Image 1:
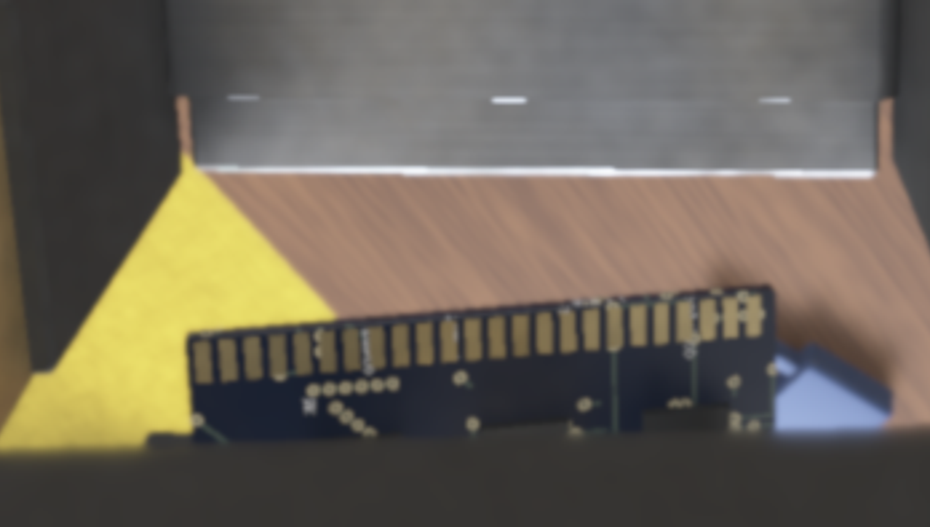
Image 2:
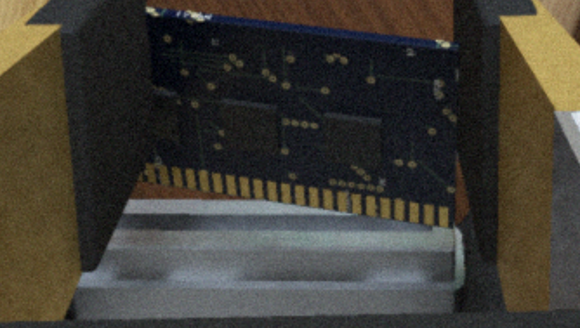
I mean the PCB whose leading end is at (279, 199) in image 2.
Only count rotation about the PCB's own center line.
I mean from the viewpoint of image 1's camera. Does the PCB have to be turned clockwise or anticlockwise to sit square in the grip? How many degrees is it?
14 degrees clockwise
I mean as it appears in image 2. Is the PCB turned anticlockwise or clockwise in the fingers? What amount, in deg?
14 degrees clockwise
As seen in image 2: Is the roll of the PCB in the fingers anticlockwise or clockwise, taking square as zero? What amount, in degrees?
14 degrees clockwise
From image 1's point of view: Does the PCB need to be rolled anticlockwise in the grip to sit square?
No
